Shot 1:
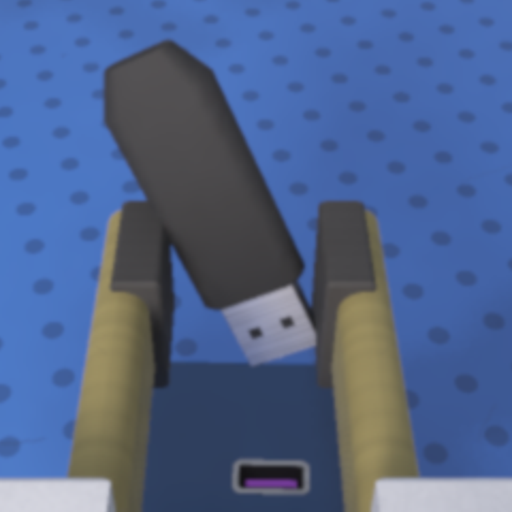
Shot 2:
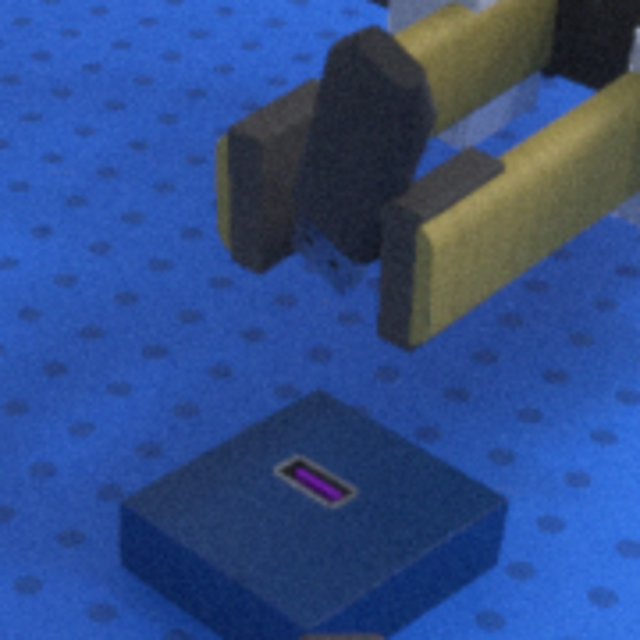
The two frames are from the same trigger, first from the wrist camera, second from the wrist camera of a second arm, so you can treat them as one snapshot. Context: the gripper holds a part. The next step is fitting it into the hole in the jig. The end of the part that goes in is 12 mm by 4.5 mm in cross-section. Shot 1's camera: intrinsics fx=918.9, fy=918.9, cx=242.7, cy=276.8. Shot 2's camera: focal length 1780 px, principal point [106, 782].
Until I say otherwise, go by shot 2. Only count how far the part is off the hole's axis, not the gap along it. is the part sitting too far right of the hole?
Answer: no
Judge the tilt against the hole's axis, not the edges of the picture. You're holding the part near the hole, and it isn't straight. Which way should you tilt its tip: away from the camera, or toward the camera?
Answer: toward
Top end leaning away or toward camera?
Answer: toward
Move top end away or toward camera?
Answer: away
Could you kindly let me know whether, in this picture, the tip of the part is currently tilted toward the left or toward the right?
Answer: The tip is tilted toward the left.
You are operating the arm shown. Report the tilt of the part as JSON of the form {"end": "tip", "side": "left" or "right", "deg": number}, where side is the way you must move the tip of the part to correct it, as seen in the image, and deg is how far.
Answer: {"end": "tip", "side": "right", "deg": 7}
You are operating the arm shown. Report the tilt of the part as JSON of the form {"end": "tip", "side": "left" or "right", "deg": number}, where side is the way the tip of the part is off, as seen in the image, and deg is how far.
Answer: {"end": "tip", "side": "left", "deg": 7}
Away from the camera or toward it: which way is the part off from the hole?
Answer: away
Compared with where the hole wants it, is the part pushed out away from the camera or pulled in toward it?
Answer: Pushed out
